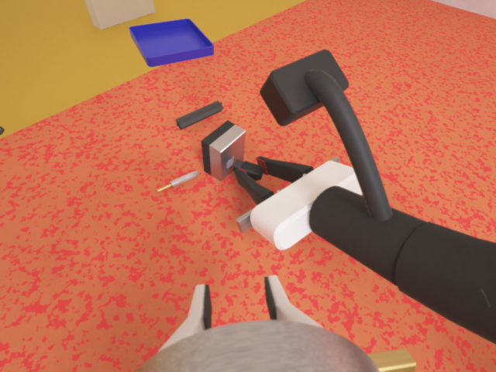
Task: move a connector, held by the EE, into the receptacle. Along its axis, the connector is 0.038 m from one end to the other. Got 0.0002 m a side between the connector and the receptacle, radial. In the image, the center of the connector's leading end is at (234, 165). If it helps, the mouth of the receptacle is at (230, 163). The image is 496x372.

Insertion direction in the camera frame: [-0.80, -0.50, 0.33]
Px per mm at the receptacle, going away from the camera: 0.3
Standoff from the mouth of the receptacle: 5 mm
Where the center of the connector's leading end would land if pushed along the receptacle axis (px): (231, 163)
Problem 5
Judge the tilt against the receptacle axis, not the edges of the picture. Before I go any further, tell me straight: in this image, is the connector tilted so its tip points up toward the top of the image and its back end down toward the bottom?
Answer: No
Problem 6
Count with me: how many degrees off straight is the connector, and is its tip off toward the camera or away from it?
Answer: 19 degrees, toward the camera.
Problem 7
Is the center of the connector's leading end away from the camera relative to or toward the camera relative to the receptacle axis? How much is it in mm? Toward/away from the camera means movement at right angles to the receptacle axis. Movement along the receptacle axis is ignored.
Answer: Unclear from this view: somewhere between 8 mm toward and 5 mm away. A closer look or another angle would help.
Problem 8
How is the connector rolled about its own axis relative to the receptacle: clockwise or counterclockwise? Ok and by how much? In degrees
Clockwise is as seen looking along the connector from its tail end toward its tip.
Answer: Hard to tell from this view: somewhere between 37 degrees clockwise and 10 degrees counterclockwise. A closer look or another angle would help.
